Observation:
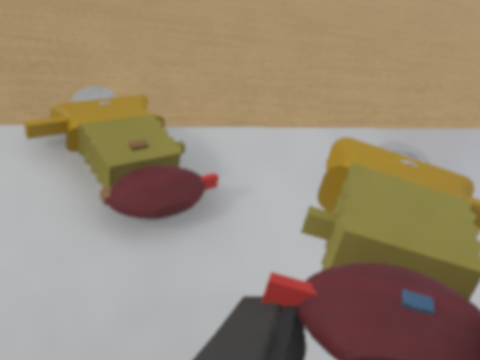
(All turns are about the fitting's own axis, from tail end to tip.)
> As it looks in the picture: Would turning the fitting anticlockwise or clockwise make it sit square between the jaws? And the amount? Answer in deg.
20.5° anticlockwise

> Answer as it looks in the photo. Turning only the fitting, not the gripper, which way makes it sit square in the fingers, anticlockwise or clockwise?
Anticlockwise

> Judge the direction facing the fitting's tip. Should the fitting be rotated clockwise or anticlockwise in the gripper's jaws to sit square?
Clockwise
